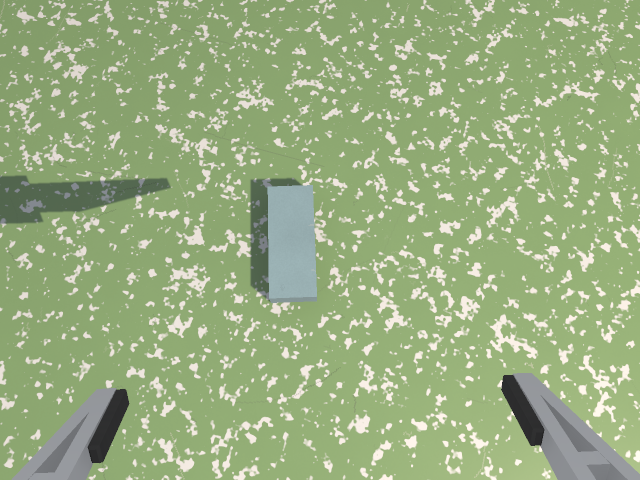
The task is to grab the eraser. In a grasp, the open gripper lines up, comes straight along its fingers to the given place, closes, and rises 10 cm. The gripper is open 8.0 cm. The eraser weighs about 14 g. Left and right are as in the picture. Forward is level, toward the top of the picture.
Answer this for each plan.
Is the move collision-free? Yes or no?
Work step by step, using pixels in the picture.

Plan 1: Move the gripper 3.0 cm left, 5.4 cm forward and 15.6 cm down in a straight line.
Path of the gripper's tip: (316, 388) to (260, 285)
Height above the table: 14.4 cm to -1.2 cm
After 15.4 cm, a finger hits the table at (173, 295).
Answer: No
